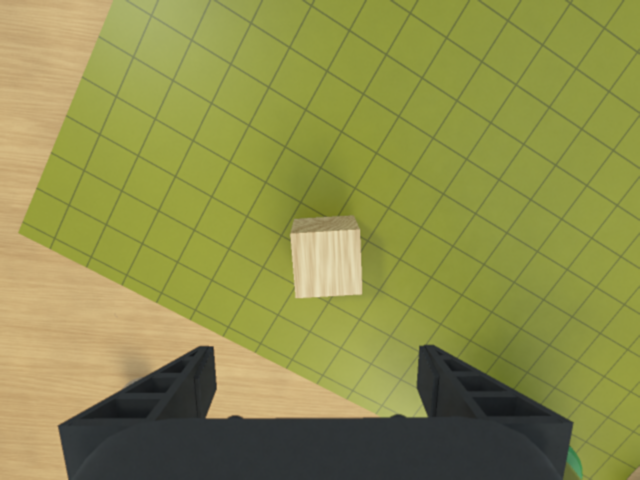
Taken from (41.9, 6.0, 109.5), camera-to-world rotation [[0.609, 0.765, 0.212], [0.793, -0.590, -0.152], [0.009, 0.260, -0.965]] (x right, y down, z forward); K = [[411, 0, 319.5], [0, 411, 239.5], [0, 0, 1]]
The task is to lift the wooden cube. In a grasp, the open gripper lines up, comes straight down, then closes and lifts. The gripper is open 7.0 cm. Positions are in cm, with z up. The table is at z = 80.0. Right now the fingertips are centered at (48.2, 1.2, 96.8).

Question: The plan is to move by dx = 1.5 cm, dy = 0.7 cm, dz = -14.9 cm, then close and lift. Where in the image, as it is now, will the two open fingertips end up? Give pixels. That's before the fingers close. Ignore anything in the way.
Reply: (287, 258) and (386, 257)

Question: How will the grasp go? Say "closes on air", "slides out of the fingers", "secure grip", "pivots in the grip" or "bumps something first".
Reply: secure grip

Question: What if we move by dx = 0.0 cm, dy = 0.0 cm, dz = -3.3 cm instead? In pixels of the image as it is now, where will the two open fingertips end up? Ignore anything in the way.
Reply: (234, 323) and (398, 322)

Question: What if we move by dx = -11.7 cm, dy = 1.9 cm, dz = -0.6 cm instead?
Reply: (3, 41) and (242, 42)
